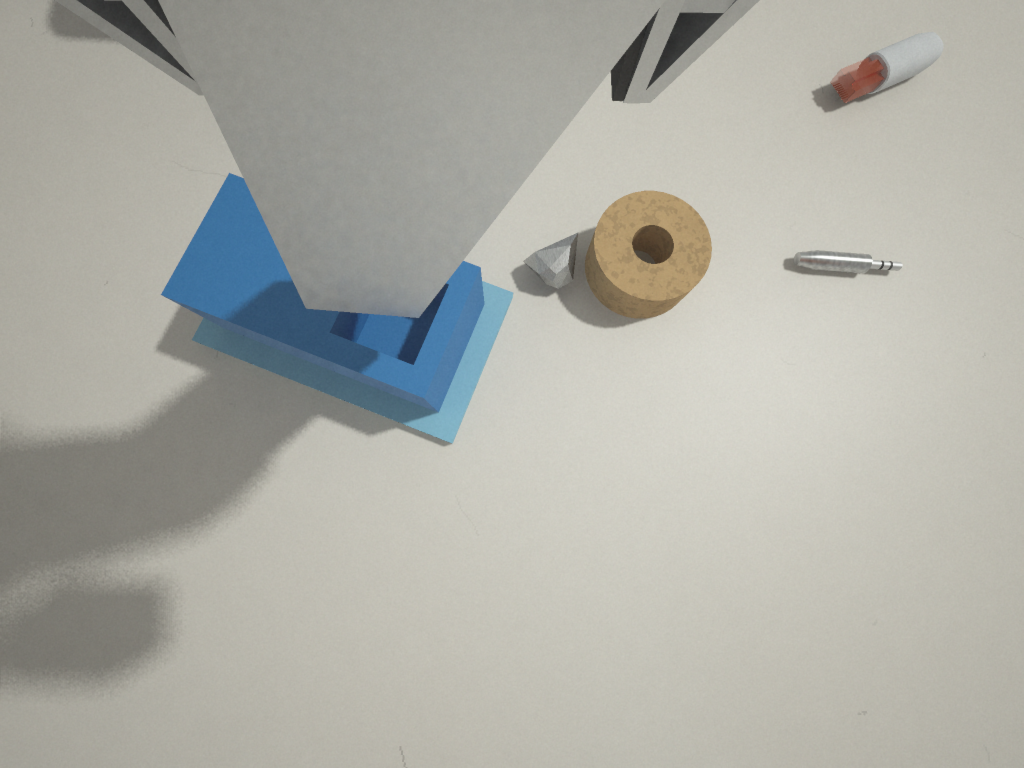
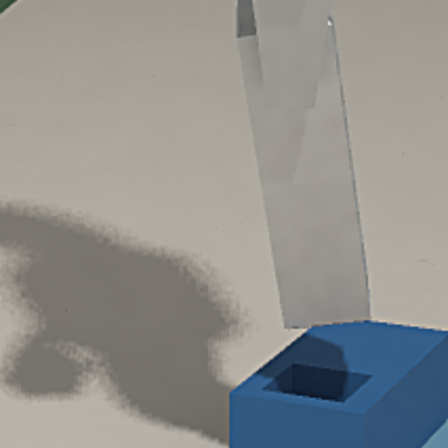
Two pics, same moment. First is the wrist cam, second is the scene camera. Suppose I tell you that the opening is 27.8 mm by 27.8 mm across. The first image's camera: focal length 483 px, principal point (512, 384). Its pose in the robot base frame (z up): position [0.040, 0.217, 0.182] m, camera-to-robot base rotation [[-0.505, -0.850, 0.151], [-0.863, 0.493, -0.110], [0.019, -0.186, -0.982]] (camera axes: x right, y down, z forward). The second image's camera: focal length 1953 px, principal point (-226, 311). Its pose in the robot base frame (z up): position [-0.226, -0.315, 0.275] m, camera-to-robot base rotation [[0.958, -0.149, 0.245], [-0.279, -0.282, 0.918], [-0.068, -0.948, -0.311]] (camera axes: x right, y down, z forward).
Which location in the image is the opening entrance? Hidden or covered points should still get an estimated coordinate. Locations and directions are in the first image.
(390, 308)
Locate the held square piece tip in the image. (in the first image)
(366, 261)
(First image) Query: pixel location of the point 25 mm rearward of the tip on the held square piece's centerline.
(369, 227)
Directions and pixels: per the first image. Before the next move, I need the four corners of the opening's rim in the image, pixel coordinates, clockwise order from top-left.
(367, 253), (449, 284), (413, 365), (329, 332)
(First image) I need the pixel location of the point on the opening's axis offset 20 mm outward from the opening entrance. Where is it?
(373, 282)
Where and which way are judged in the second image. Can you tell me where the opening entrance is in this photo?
(317, 382)
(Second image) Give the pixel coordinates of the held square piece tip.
(326, 303)
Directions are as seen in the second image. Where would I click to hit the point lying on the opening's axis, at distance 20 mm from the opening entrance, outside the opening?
(318, 325)
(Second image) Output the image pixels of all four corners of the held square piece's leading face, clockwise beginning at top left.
(287, 285), (364, 277), (367, 321), (288, 329)
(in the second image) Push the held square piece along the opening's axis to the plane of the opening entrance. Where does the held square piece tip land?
(325, 382)
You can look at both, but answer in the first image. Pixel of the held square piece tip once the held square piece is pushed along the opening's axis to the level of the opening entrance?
(391, 300)
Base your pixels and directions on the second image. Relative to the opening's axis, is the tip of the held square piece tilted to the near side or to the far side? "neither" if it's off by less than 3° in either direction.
Far side
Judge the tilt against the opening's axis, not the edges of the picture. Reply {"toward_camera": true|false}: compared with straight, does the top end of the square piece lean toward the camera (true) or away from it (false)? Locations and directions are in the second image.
{"toward_camera": true}
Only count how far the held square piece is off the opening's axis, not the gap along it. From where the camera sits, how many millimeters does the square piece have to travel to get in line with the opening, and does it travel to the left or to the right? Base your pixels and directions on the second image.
2.4 mm, to the left
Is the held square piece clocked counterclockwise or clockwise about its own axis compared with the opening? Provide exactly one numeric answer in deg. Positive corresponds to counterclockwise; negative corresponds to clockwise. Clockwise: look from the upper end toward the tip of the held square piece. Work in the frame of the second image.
21
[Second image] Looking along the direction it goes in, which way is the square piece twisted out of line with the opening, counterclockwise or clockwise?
It's twisted 21° counterclockwise out of line.
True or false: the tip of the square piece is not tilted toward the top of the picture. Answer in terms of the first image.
False
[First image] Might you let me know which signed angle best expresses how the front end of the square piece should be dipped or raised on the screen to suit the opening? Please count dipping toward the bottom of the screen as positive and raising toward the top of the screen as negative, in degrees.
+8°
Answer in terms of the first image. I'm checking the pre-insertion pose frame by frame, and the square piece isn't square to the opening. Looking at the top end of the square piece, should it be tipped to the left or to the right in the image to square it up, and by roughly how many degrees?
To the left, about 17°
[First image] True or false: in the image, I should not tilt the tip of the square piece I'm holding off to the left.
True
